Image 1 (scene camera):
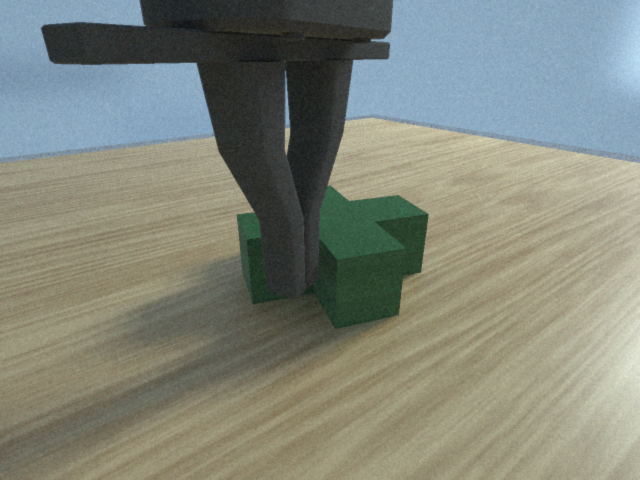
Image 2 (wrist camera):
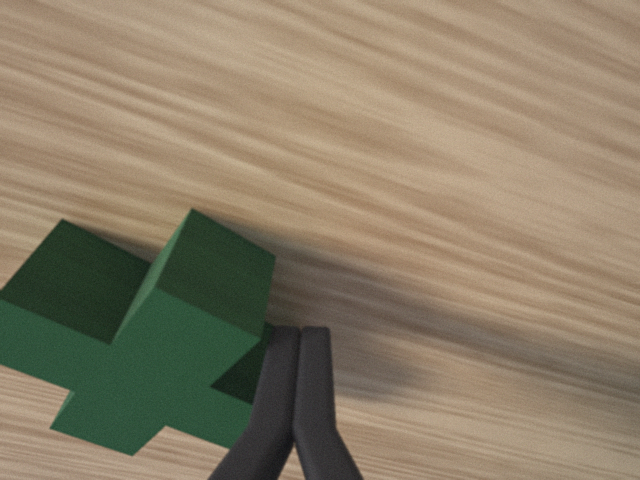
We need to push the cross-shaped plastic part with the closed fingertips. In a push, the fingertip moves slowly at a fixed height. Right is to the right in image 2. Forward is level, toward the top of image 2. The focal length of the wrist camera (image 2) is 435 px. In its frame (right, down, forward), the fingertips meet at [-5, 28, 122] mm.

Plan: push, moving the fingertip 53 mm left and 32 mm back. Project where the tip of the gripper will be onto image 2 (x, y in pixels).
[143, 397]

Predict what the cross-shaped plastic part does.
It slides, and turns clockwise by about 40° (seen from above).

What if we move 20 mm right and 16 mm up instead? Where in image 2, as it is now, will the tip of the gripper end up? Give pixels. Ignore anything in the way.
[379, 393]
